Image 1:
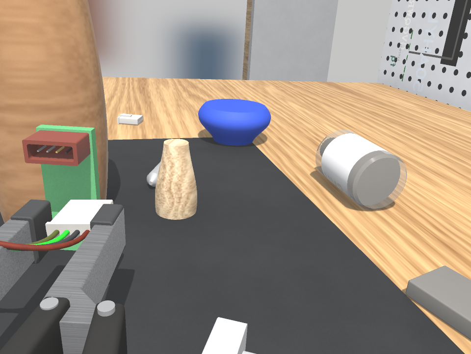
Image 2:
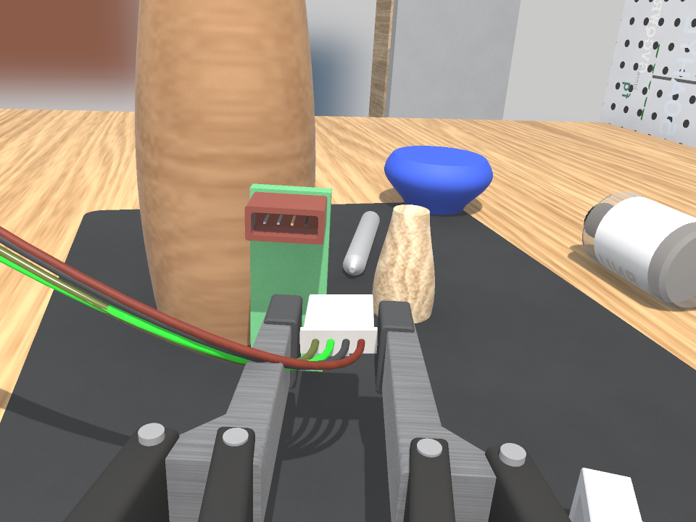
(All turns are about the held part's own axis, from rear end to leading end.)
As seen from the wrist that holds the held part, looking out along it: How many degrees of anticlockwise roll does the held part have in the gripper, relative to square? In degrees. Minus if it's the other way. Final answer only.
4
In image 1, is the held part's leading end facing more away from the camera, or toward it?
away
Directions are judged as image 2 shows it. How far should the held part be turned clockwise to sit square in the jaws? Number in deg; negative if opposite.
4
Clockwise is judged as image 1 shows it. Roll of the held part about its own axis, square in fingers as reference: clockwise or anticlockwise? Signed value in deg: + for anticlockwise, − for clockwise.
4
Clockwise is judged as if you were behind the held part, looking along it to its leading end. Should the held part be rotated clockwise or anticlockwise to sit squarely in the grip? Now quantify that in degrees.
clockwise, 4 degrees
